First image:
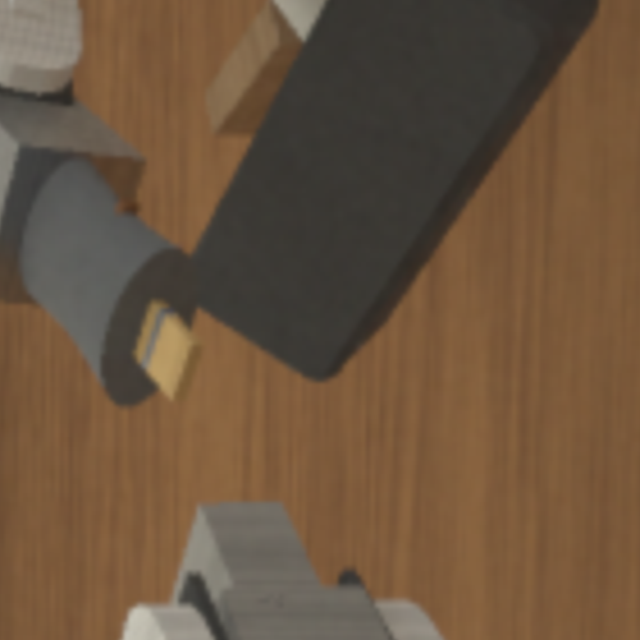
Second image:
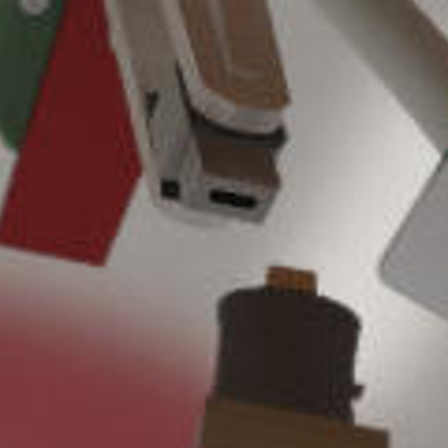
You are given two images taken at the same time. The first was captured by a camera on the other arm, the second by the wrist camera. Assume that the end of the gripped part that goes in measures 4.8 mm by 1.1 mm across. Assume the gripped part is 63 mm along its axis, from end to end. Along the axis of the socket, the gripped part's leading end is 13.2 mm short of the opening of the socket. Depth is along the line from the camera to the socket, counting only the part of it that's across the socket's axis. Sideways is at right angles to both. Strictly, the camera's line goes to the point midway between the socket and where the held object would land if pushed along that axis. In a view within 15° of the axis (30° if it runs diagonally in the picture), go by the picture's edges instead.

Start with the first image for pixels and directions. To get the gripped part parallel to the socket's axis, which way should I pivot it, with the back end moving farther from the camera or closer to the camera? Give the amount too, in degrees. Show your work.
Tip at (188, 373)
30 mm back along its center line: (46, 214)
If it were straight, that would be at (93, 160)
The difference has a component of 26.6 px farther from the camera
At about 9.46 px/mm, that's 26.6 / 9.46 = 2.8 mm
Its back end leans asin(2.8 / 30) = 5° that way, so its tip points closer to the camera
Final answer: 5 degrees closer
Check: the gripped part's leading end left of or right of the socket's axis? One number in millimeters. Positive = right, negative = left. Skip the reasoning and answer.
2.4
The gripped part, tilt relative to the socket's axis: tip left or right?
right
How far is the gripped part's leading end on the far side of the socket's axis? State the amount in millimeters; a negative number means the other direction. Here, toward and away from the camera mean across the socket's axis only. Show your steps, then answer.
The first image: tip at (188, 373), socket at (222, 549)
The second image: tip at (291, 271), socket at (233, 199)
Let g be the gap along the axis, d the offset away from the first image's camera, and s the offset to the right in the first image
s ≈ 2.4 mm
In the first image it looks 12.1 mm out along the axis: 0.75 g - 0.66 d + 0.01 s = 12.1
In the second image it looks 3.6 mm across the axis (right is positive): -0.46 d + 0.89 s = 3.6
Solving: g = 13.3 mm, d = -3.2 mm
Final answer: -3.2
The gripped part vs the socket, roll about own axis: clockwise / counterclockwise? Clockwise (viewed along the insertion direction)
counterclockwise
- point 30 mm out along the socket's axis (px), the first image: (113, 284)
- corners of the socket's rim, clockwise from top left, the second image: (212, 189), (258, 198), (253, 210), (207, 200)
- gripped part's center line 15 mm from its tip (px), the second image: (284, 372)
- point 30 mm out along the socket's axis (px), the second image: (277, 374)
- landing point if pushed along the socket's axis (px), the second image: (271, 202)
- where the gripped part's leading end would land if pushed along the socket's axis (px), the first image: (246, 503)
